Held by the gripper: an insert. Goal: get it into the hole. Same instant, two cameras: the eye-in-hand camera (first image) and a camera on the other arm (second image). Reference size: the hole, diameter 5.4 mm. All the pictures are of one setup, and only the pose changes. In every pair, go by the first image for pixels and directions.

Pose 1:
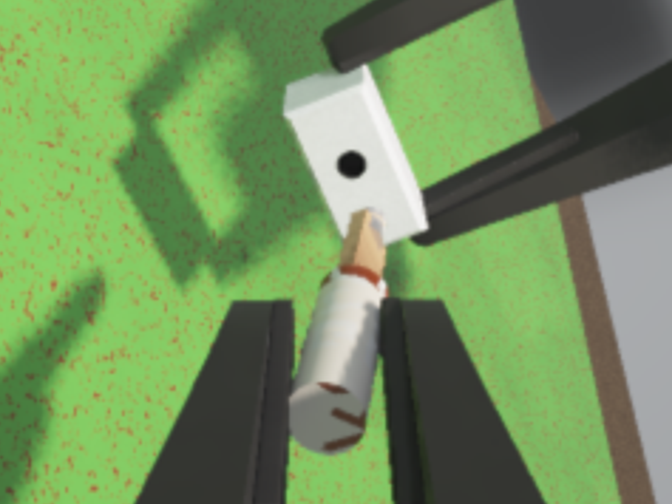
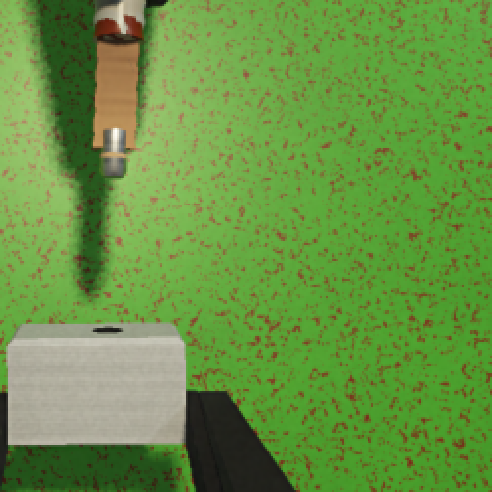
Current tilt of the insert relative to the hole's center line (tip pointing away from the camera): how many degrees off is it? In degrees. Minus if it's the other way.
1
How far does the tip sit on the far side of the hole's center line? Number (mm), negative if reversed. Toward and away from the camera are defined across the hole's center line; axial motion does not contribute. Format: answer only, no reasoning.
-2
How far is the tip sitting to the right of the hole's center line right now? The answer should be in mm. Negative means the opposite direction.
3
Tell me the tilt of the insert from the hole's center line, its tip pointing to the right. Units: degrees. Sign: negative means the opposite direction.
8
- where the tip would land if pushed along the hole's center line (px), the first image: [366, 152]

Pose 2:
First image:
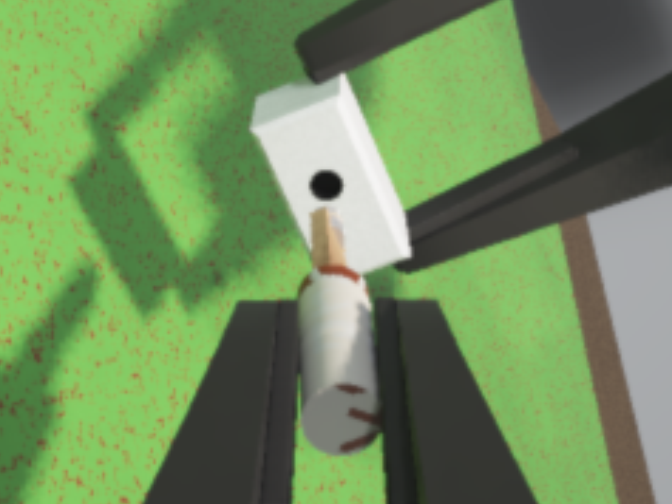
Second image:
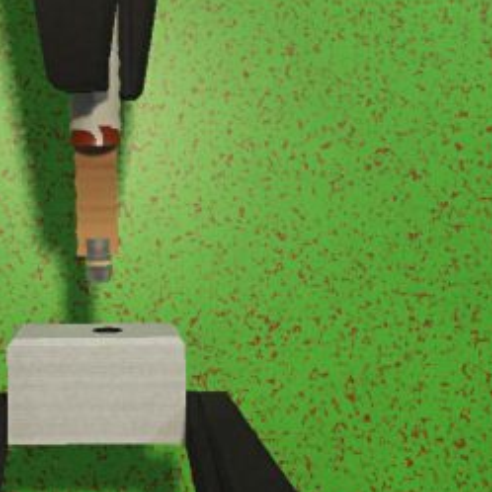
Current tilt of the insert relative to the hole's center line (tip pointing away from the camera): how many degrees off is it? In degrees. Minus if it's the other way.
0
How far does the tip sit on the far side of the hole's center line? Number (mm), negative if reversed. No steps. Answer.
2
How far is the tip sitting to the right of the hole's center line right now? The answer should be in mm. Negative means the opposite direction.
0
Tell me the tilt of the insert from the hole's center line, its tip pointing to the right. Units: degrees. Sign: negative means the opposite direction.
-2
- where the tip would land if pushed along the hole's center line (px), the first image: [326, 194]

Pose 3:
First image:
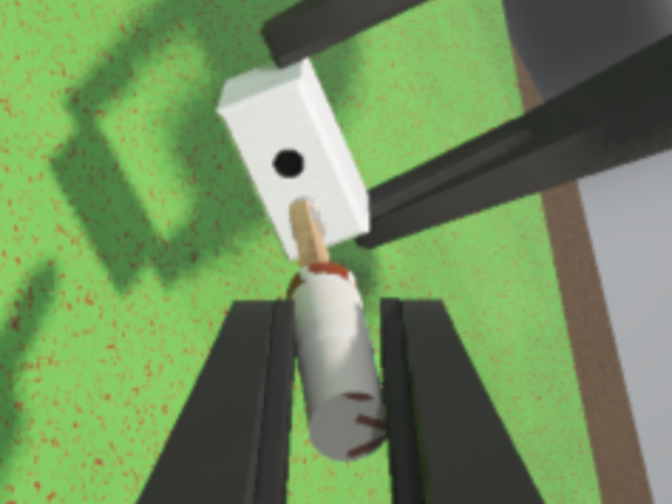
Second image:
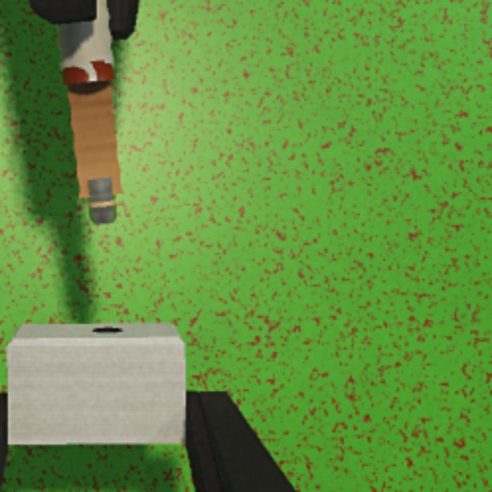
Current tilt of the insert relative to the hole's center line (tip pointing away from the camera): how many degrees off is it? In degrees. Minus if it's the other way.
-3
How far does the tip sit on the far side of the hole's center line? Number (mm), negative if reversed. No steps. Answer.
-1
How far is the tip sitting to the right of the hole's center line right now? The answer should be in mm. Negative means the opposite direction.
3
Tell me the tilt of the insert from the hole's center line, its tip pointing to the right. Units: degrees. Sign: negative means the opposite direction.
-7
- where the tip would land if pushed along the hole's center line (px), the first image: [306, 159]

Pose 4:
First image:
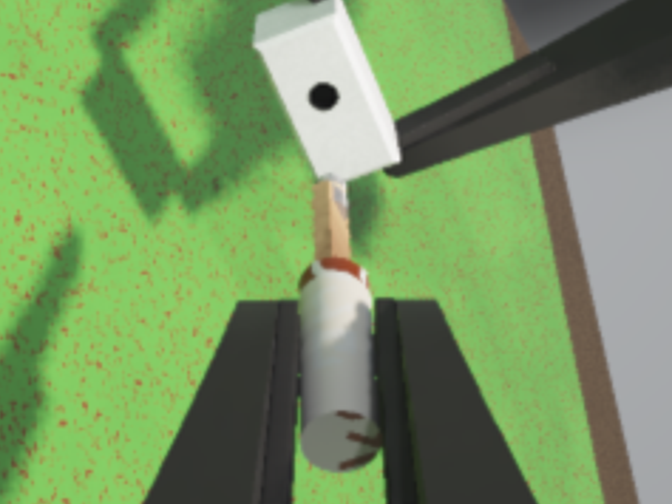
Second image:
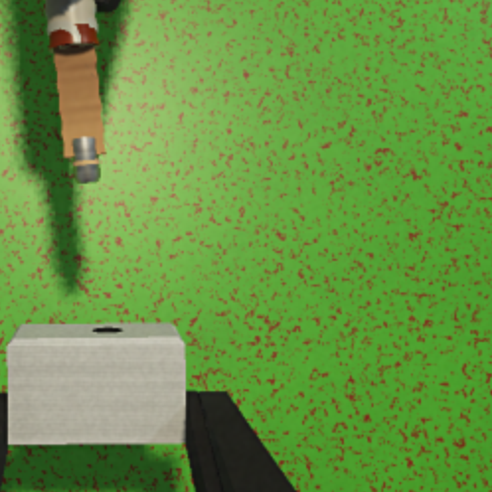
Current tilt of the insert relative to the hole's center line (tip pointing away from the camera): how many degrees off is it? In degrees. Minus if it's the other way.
-6
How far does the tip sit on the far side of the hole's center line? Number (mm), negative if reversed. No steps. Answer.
3
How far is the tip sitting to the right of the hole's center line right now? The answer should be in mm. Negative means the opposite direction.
0
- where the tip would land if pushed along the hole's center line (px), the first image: [325, 114]

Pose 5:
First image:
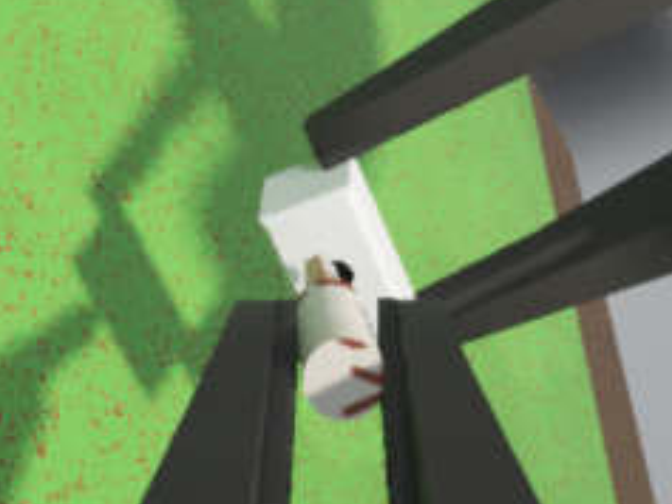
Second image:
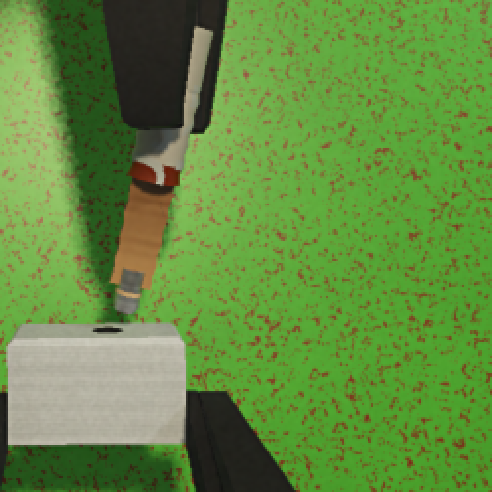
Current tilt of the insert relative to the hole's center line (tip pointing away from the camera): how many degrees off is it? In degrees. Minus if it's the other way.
15
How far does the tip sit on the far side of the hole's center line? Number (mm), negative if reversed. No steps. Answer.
-2
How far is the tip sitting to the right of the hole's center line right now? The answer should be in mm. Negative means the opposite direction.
-2
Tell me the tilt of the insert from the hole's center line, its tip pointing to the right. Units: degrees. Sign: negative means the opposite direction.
-3
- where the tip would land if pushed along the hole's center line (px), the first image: [320, 262]

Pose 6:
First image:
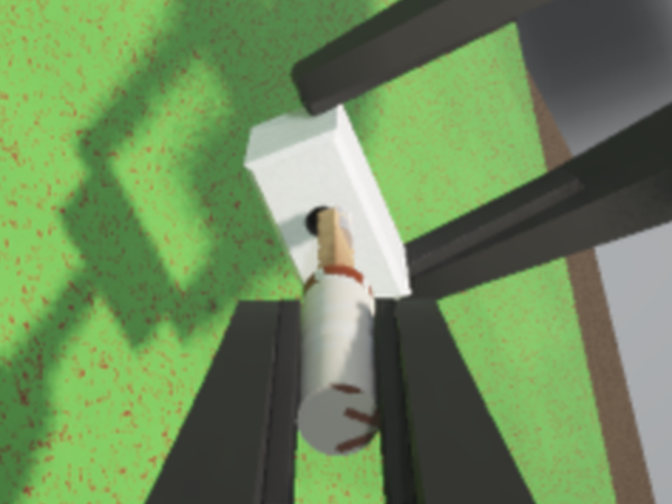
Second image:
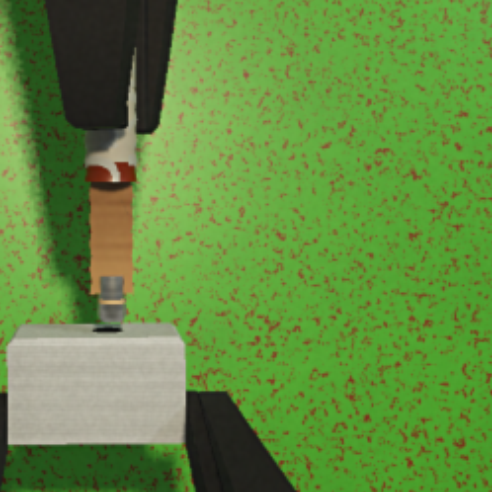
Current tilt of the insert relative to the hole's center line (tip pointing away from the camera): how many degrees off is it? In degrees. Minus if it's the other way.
0
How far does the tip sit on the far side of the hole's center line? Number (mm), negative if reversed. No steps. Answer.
-2
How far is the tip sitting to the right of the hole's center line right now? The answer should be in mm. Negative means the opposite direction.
2
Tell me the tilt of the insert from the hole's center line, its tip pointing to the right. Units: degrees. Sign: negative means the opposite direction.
0
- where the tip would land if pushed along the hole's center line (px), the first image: [336, 211]
